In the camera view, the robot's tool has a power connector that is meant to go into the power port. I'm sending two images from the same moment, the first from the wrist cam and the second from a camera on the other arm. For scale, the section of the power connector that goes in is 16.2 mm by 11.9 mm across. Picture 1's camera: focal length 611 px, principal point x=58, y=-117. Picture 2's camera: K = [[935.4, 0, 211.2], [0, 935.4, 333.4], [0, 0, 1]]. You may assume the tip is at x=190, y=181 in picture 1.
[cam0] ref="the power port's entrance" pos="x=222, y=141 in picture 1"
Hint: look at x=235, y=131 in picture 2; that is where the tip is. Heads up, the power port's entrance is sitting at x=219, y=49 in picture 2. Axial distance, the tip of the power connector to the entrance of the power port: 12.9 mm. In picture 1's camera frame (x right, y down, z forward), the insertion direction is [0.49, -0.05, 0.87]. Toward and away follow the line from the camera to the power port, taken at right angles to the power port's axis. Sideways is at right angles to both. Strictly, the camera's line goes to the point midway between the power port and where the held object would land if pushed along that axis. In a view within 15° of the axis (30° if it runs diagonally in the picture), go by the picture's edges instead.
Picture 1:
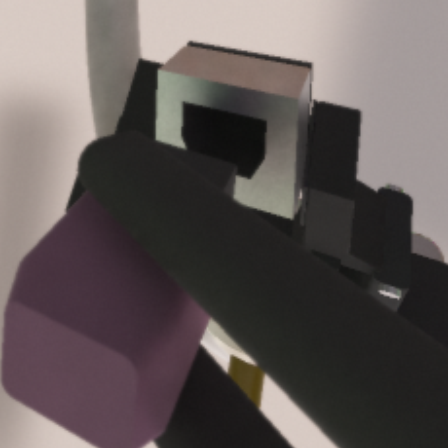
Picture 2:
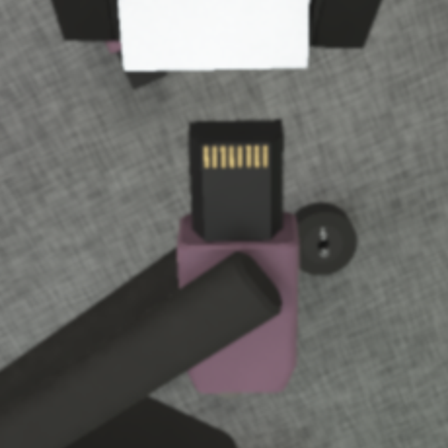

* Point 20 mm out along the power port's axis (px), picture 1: x=193, y=188
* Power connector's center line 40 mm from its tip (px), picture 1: x=99, y=323
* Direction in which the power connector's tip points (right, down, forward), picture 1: [0.48, -0.03, 0.87]
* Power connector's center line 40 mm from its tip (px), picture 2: x=239, y=333
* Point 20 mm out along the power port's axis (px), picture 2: x=223, y=165
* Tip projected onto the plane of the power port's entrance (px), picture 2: x=233, y=53
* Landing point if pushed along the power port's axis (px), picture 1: x=209, y=151
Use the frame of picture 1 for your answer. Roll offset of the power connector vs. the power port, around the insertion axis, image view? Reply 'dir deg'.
cw 2
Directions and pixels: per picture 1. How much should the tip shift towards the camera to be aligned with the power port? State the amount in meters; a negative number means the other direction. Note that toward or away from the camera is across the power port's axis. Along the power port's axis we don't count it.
0.004
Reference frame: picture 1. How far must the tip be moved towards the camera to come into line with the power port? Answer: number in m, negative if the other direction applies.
0.004
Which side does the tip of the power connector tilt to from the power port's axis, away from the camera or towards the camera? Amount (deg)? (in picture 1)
Away, 1°
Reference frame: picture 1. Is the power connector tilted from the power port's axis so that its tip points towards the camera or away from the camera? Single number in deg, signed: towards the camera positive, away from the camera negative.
-1
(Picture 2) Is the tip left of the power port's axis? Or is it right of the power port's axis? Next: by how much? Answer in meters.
Right, 0.002 m
